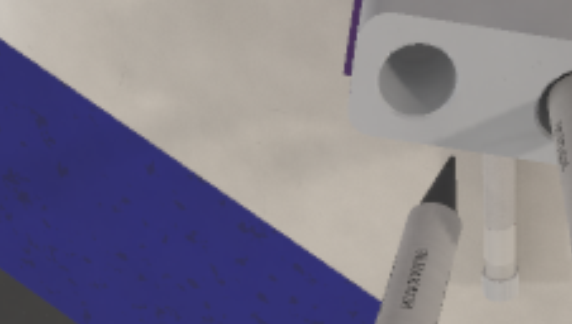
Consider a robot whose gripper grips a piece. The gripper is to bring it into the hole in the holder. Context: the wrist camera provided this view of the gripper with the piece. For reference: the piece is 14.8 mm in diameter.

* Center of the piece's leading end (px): (452, 157)
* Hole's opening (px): (417, 82)
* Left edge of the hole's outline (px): (378, 84)
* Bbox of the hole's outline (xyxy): [378, 45, 456, 117]
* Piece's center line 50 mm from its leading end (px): (415, 291)
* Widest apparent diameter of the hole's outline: 79 px
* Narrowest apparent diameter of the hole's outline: 72 px
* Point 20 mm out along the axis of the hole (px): (416, 124)
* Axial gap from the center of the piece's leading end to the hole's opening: 1.8 mm
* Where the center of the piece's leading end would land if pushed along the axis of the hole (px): (452, 153)
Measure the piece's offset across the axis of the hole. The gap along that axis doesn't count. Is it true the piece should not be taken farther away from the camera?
Yes
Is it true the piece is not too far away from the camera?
No
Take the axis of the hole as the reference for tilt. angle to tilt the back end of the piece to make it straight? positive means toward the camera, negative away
+7°
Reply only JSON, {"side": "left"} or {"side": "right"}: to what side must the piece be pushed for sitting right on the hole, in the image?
{"side": "left"}
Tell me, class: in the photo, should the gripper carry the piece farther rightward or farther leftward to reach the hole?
It should carry it farther leftward.
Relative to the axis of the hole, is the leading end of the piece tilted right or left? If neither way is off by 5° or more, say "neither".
Right
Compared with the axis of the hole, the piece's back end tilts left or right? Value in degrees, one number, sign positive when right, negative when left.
-11
